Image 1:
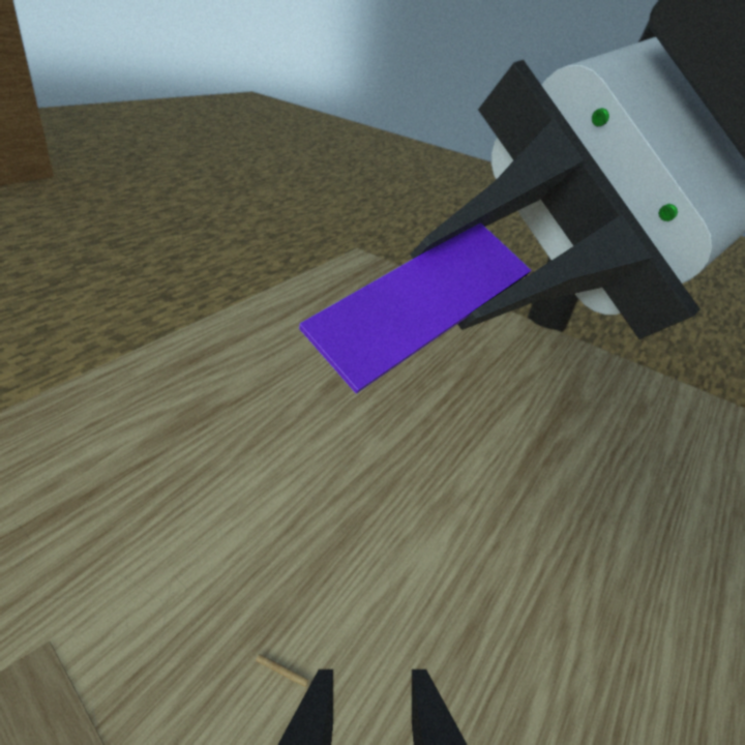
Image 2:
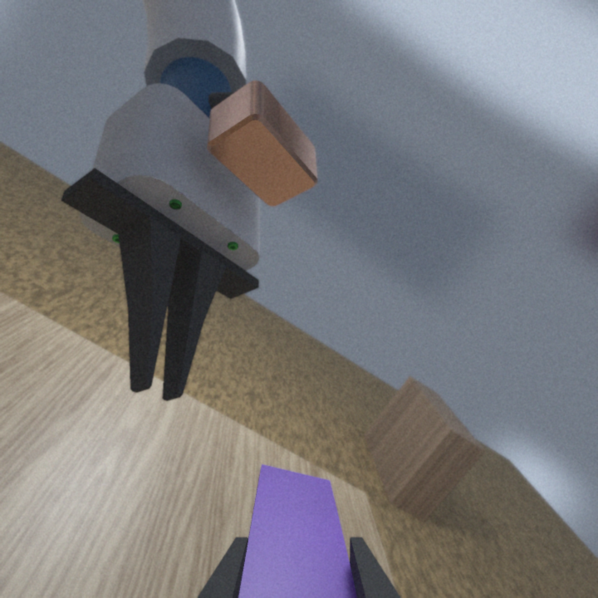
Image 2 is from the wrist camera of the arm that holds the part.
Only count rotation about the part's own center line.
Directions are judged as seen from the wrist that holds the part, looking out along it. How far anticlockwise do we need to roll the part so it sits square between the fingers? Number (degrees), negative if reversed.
14
